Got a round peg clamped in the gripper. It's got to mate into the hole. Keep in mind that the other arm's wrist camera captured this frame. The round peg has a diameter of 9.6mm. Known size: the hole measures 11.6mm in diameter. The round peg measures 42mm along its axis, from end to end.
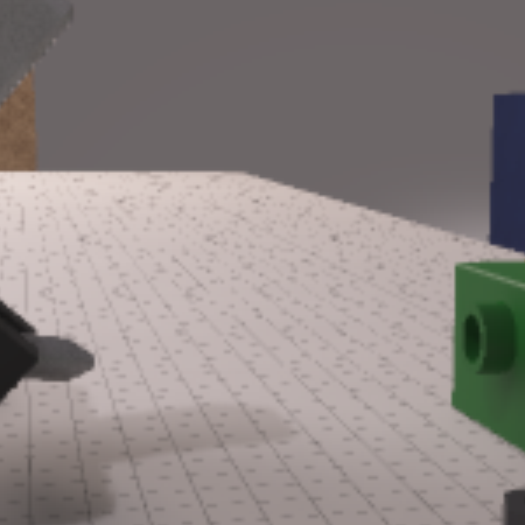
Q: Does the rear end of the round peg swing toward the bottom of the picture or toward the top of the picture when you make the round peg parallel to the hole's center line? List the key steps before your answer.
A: Leading end at [94, 362]
10 mm back along its center line: [46, 358]
If it were straight, that would be at [46, 364]
The difference has a component of 5.7 px toward the top of the picture
At about 4.7 px/mm, that's 5.7 / 4.7 = 1.2 mm
Its rear end leans asin(1.2 / 10) = 7° that way, so its leading end points toward the bottom of the picture
Final answer: down
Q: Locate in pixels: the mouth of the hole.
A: [471, 338]
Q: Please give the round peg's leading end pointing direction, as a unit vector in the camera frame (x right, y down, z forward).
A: [0.99, 0.08, 0.13]
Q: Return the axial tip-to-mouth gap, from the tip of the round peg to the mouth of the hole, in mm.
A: 86.4 mm
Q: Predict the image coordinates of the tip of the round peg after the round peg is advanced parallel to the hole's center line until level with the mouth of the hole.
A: [471, 346]
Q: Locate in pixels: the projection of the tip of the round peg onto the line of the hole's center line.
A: [94, 354]
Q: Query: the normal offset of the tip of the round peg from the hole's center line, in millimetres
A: 1.8 mm
